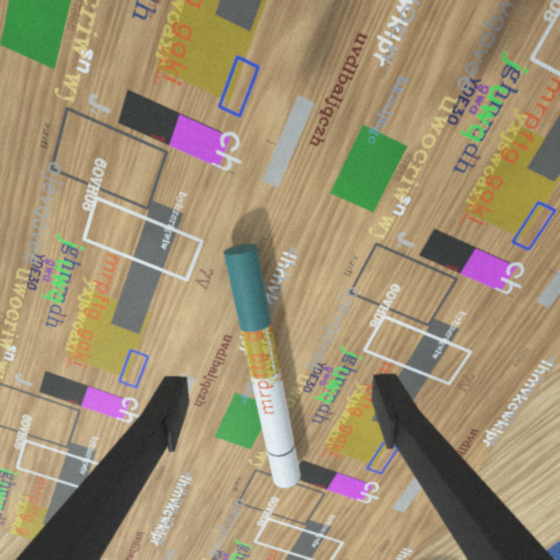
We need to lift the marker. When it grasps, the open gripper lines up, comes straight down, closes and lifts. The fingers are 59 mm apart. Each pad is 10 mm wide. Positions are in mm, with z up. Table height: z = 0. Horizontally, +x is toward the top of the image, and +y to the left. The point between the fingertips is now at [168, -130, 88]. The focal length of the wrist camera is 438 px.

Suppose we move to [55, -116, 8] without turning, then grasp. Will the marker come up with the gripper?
Yes.
